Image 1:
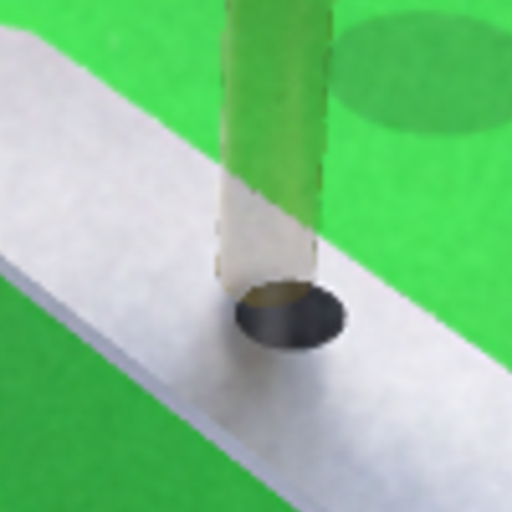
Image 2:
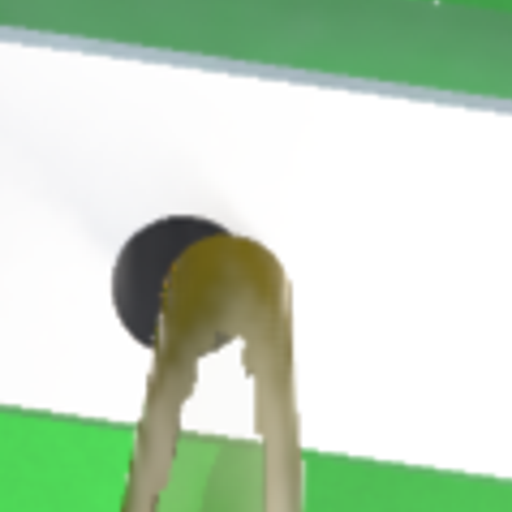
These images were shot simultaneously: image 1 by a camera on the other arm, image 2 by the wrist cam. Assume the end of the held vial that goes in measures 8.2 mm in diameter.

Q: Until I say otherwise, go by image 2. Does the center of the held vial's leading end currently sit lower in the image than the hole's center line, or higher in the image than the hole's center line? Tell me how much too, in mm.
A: Lower, 0.1 mm
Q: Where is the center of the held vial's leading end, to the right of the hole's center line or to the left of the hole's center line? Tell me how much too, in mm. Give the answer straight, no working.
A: Right, 2.9 mm
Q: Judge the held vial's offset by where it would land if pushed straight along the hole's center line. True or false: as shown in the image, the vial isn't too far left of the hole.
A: True
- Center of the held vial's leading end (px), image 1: (265, 279)
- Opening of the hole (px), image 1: (290, 314)
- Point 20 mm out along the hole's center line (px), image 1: (302, 110)
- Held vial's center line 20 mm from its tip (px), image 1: (275, 72)
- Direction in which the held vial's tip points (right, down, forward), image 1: [-0.02, 0.70, 0.72]
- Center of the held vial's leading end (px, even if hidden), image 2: (228, 296)
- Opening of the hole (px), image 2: (183, 287)
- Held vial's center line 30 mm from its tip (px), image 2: (218, 441)
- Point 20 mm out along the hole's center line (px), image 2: (169, 373)
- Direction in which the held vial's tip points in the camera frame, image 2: [0.00, -0.03, 1.00]
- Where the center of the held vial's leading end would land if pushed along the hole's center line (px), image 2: (229, 288)
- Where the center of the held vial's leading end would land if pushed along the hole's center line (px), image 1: (264, 299)
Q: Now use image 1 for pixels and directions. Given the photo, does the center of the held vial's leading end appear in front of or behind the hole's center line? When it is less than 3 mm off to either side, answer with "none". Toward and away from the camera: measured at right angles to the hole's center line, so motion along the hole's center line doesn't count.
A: none
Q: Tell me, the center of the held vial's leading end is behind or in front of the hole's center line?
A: Behind
